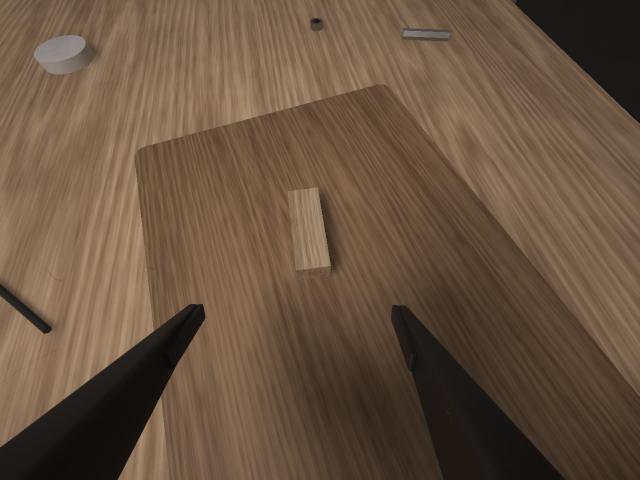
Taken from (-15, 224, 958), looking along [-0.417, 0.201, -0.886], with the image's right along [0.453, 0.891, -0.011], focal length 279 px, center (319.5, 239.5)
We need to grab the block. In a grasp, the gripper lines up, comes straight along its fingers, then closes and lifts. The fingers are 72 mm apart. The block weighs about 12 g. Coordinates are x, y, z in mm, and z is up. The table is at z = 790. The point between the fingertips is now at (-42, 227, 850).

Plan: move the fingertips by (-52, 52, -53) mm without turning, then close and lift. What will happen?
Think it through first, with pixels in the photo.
Open fingertips: (288, 224) and (395, 224)
Their height above the table: 7 mm
Way in: clear.
The fingers overlap it by 19 mm from their tips.
Width at the pads: 20 mm
Once gripped, the pads press on it head-on.
Weight: about 12 g
Center of mass: (308, 232)
The pads can hold that.
Answer: It's held firmly, and lifts cleanly.

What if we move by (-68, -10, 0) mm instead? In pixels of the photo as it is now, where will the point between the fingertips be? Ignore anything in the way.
(219, 193)

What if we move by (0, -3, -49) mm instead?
(300, 334)

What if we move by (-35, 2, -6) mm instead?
(270, 244)

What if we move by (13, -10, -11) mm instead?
(291, 358)

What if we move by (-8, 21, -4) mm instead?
(334, 273)

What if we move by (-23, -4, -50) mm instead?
(281, 298)

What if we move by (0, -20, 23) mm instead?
(228, 324)
